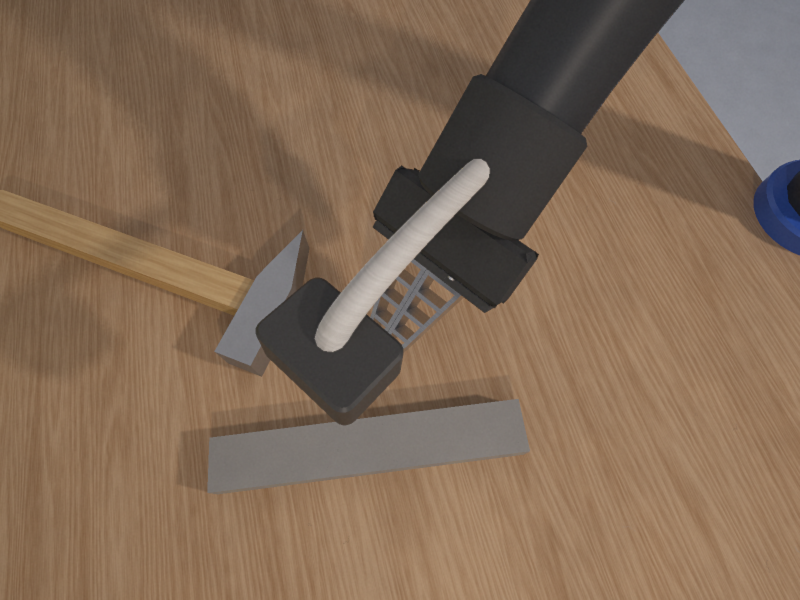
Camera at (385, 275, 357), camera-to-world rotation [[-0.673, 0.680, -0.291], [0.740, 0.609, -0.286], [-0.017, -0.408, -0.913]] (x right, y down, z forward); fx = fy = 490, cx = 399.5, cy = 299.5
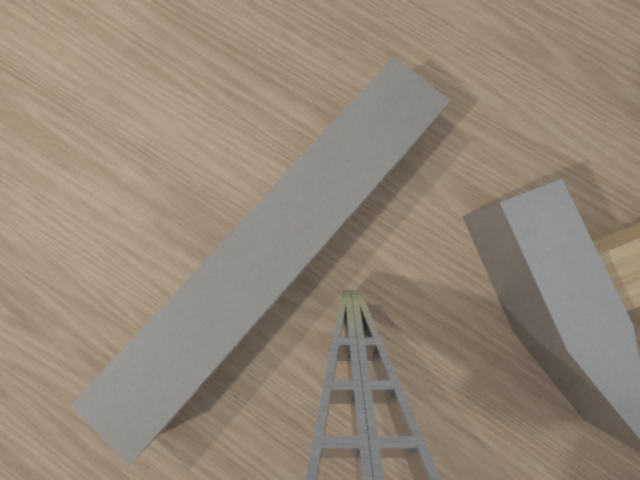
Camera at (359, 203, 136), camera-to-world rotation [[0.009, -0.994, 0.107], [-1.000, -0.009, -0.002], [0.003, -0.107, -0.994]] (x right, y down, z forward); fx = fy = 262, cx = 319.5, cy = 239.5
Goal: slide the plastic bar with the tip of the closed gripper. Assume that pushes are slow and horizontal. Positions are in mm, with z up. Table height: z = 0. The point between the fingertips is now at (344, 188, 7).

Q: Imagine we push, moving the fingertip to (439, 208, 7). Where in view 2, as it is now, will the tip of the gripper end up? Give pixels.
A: (311, 113)

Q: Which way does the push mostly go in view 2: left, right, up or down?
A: up

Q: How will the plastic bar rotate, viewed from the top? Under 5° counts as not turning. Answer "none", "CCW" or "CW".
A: CCW

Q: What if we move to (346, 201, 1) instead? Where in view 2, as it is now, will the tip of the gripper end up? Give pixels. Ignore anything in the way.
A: (322, 293)

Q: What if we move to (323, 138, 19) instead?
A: (468, 352)

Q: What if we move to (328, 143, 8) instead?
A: (445, 334)

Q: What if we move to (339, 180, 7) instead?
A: (365, 309)
